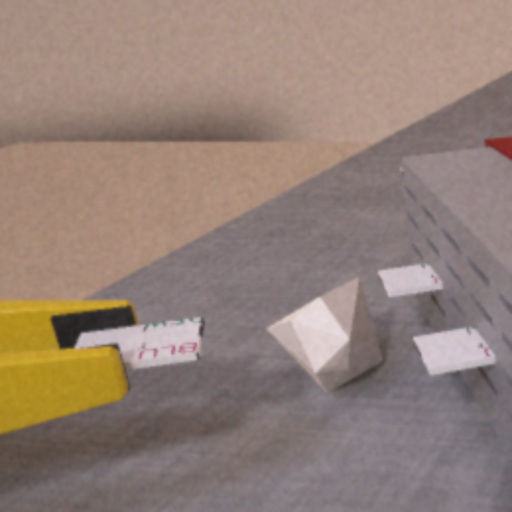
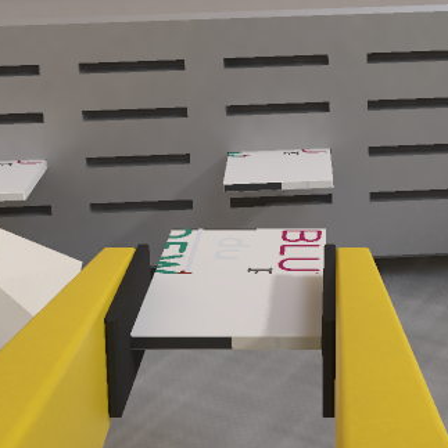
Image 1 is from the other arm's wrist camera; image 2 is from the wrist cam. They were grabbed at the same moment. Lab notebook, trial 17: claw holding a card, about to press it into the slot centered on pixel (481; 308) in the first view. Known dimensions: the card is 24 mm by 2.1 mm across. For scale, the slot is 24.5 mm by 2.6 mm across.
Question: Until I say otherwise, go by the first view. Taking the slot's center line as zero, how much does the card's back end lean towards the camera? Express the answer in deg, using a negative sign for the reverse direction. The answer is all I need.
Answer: -2

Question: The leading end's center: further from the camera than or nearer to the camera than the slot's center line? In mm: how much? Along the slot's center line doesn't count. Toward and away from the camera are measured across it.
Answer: Further, 1.3 mm

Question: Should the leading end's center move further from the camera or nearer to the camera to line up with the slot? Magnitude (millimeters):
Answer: Nearer, 1.3 mm

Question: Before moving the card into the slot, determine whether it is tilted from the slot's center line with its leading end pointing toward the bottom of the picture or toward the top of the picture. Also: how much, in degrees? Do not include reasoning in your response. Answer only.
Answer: Down, 1 deg

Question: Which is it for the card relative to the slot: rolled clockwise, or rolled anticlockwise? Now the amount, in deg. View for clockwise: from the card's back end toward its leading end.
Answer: Clockwise, 1 deg
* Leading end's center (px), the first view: [201, 337]
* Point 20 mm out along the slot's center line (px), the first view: [414, 319]
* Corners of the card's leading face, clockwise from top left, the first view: [203, 316], [204, 323], [199, 359], [198, 352]
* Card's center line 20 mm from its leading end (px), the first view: [122, 348]
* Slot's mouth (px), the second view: [277, 108]
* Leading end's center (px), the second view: [249, 234]
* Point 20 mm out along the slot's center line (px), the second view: [276, 136]
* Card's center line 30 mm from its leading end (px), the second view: [228, 334]
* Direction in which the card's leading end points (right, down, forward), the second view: [0.00, -0.18, 0.98]
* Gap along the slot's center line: 77.8 mm
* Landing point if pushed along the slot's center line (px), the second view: [264, 92]
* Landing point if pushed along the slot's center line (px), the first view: [477, 292]

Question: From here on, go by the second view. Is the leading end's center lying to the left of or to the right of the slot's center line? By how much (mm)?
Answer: Left, 3.5 mm
